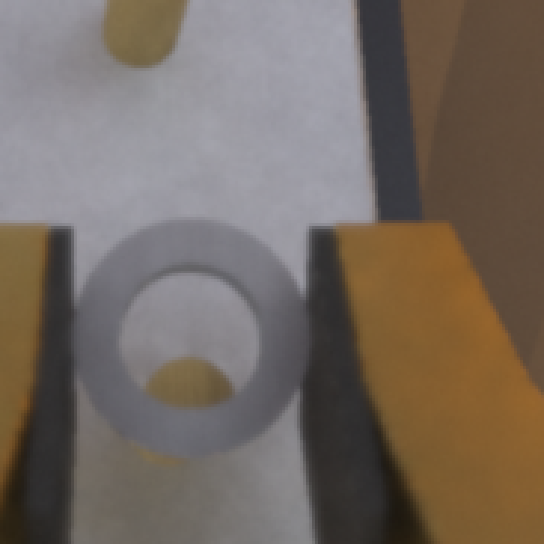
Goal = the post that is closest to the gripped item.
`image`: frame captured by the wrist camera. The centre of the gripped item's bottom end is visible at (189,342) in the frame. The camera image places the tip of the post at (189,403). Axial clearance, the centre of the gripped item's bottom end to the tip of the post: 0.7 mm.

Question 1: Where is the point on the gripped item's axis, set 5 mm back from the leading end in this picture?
(191,336)
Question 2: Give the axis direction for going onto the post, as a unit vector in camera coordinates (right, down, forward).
[-0.07, 0.23, 0.97]
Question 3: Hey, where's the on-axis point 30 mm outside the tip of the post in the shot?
(236,359)
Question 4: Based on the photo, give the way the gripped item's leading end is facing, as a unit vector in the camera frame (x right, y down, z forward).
[-0.01, 0.21, 0.98]
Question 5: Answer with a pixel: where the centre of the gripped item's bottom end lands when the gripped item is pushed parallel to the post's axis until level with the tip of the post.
(188,343)
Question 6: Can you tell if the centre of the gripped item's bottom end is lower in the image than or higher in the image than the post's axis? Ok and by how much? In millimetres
higher, 4.4 mm
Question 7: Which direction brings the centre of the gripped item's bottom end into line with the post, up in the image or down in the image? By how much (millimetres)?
down, 4.4 mm
